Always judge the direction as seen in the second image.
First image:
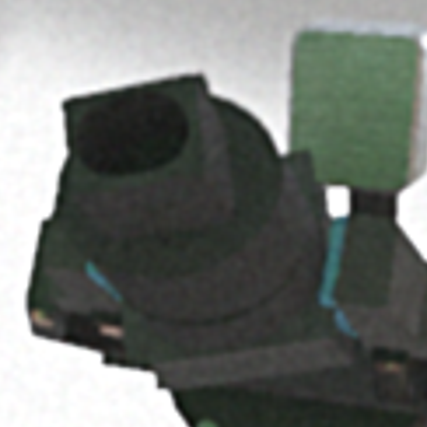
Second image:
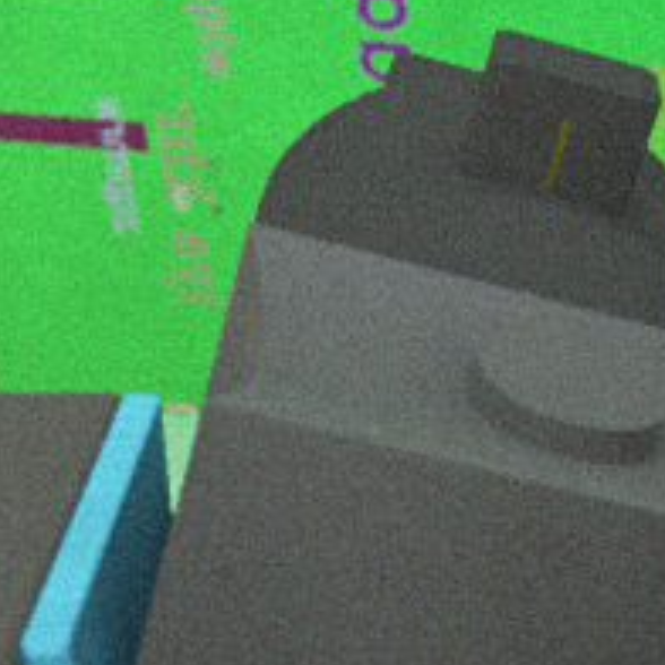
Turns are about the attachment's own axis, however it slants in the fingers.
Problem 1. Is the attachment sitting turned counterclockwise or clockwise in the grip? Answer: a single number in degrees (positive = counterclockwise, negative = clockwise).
-17

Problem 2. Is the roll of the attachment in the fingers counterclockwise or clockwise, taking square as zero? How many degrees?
clockwise, 17°
